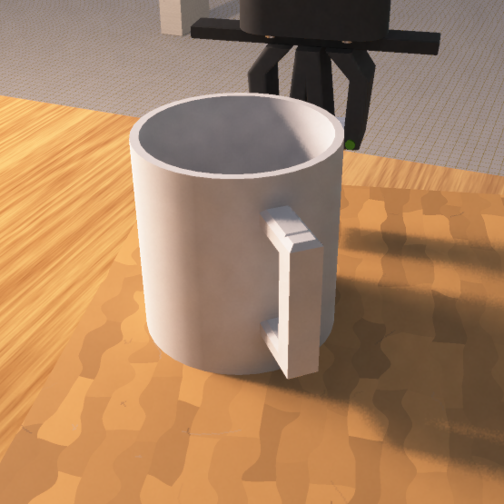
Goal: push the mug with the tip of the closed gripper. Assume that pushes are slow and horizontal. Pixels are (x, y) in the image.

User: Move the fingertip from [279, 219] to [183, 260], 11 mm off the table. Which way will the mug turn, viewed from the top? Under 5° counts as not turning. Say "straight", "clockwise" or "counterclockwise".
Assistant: counterclockwise
